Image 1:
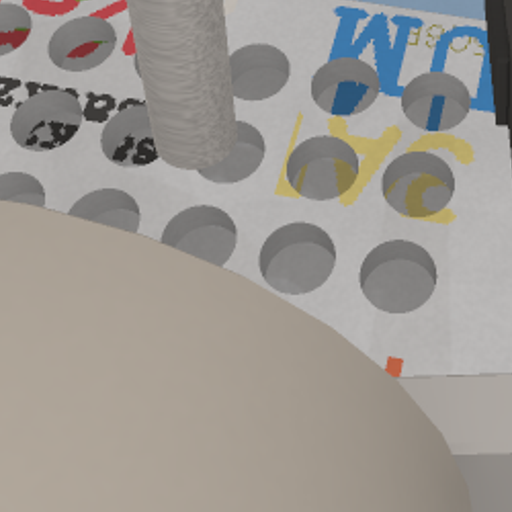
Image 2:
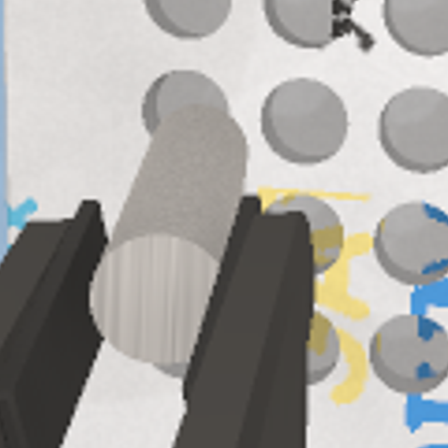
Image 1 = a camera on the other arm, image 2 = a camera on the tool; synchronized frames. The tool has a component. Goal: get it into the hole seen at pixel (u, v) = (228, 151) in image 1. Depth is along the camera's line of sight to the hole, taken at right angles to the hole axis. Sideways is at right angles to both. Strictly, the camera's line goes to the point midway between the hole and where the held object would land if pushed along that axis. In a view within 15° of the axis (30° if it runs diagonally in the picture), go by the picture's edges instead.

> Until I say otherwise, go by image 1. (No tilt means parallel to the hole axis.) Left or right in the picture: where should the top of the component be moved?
Left
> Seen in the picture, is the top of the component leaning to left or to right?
right
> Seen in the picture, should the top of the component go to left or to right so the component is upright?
left
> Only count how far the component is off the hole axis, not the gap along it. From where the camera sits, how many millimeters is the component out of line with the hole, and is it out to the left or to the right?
3.3 mm, to the left
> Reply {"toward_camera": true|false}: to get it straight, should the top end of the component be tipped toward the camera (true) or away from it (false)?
{"toward_camera": true}
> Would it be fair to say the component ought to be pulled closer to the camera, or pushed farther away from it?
pushed
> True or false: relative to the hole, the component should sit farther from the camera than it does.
True
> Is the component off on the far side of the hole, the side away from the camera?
No
